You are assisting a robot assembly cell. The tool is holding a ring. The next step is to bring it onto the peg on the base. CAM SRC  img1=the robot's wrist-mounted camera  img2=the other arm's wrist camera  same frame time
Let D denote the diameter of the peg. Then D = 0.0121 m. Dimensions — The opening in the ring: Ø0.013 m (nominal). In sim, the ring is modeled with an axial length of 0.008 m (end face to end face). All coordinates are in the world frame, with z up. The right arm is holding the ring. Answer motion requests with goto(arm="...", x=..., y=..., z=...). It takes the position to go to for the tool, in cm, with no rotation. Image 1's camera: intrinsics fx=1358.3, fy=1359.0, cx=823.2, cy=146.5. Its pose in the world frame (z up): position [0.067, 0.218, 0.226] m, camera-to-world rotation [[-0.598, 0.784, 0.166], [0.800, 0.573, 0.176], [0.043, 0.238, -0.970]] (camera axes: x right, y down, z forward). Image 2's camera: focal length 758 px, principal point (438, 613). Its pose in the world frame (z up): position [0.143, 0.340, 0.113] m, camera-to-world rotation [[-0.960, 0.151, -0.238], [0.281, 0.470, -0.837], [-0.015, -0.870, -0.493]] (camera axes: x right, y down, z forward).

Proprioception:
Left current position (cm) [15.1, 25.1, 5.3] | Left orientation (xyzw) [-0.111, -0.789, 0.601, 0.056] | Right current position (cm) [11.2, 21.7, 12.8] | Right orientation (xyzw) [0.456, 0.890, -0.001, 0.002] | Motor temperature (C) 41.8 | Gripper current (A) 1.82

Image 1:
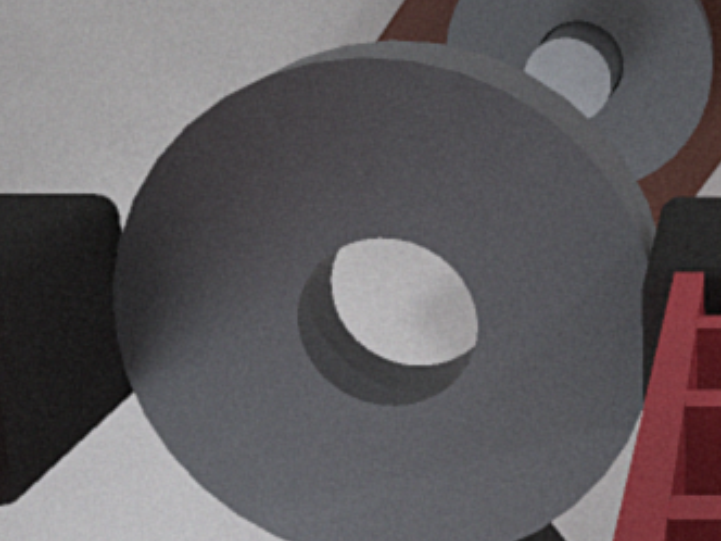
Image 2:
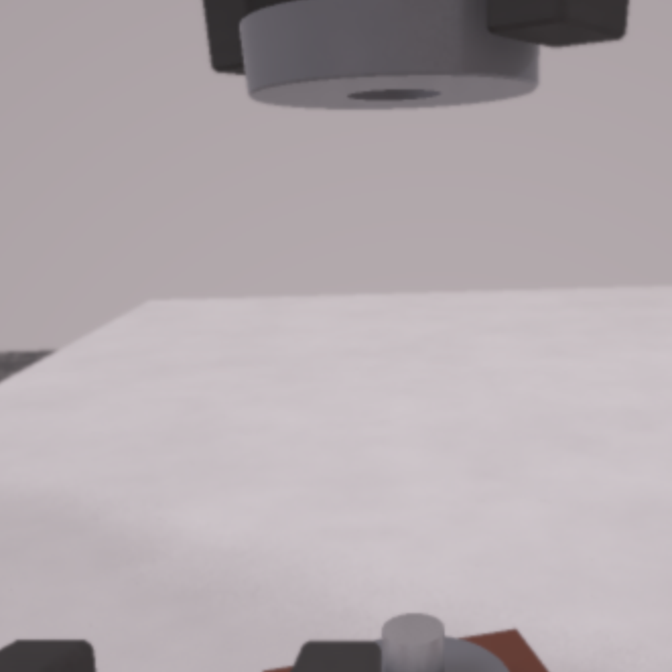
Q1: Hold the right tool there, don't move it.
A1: goto(arm="right", x=11.2, y=21.7, z=12.8)
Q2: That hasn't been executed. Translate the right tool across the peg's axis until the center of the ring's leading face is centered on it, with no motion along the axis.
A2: goto(arm="right", x=11.2, y=21.7, z=12.8)
